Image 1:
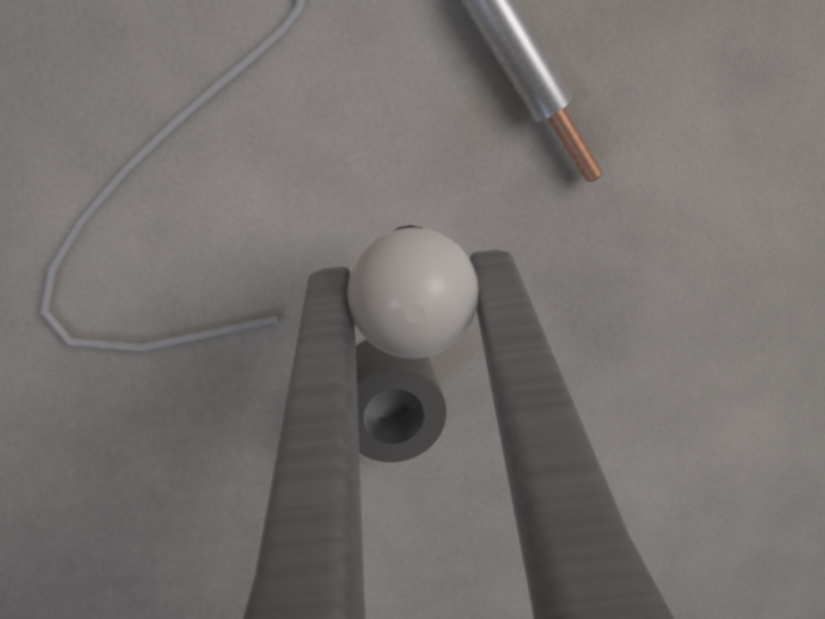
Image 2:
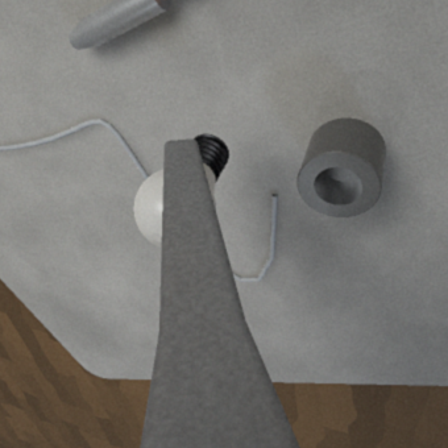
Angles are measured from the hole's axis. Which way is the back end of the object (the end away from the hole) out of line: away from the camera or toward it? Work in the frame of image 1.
Toward it

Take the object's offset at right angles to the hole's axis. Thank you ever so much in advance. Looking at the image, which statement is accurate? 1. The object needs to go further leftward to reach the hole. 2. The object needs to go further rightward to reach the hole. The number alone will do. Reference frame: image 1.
1

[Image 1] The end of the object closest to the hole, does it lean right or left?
It leans right.

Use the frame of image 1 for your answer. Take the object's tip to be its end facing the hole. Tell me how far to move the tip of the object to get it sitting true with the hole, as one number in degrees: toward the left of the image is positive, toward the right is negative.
5°

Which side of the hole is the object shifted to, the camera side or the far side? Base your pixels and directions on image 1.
The camera side, 34.7 mm.
